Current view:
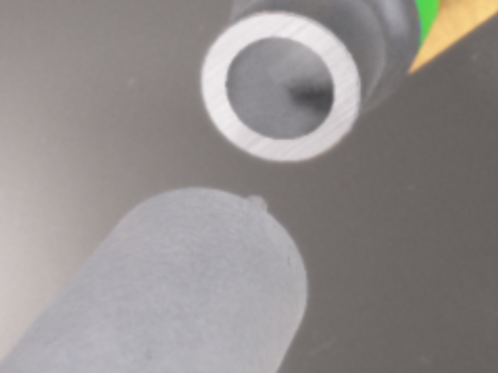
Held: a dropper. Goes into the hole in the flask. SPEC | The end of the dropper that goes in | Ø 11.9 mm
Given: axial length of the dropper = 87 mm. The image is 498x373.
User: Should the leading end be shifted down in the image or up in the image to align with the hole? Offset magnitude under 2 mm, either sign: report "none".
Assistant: none

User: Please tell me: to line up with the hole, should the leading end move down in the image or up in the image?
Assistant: Up

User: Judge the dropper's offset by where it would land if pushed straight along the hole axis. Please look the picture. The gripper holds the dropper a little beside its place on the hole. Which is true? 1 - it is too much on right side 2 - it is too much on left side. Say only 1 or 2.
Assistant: 1
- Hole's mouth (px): (280, 89)
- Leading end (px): (255, 205)
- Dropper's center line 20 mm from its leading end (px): (203, 285)
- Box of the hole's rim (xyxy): [225, 36, 334, 140]
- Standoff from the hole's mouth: 36.7 mm
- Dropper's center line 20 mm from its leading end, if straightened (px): (203, 285)
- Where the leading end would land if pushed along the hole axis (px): (325, 98)
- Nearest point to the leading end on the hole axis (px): (200, 193)
